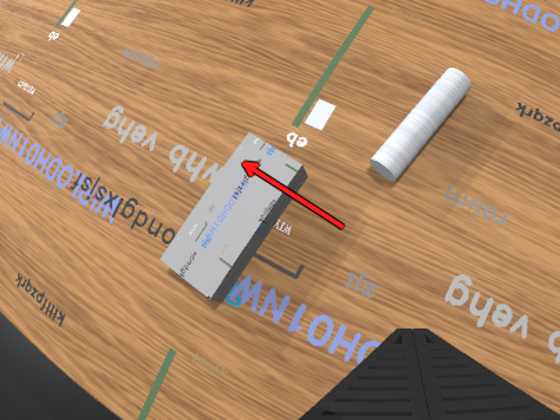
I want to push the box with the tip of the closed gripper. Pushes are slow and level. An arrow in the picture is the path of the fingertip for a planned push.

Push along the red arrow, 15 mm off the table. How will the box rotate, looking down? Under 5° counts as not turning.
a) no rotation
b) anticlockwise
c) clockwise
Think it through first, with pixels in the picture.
The push goes from [342, 226] to [244, 163].
In the picture, it goes mostly left.
The center of mass is at [234, 216].
The push's line passes above the center of mass.
Pushing left, above the center of mass, turns it counterclockwise.
Answer: b
